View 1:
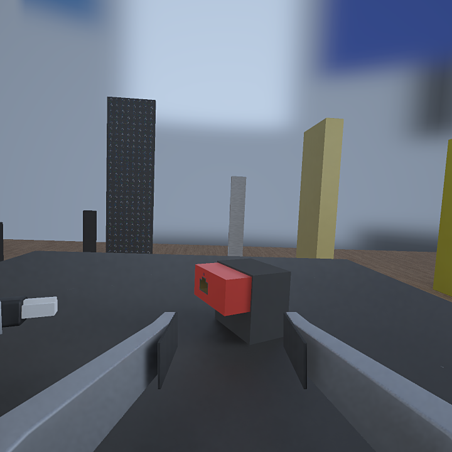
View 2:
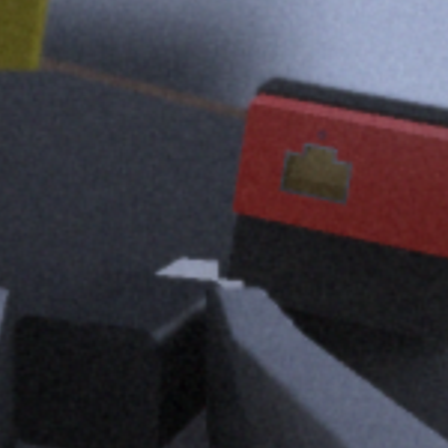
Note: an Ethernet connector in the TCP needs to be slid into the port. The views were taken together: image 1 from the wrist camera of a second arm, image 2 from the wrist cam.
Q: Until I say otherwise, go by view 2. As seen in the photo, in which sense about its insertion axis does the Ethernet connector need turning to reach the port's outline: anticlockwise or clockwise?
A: clockwise
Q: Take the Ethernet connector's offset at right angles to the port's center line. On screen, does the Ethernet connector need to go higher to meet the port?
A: Yes
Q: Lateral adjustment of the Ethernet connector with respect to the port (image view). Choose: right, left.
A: Right
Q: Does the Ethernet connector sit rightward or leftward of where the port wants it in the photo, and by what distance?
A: Leftward, 7 mm
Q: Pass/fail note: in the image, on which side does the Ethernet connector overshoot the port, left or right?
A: Left
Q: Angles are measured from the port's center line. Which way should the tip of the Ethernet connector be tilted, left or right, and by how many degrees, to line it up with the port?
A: Left, 7 degrees
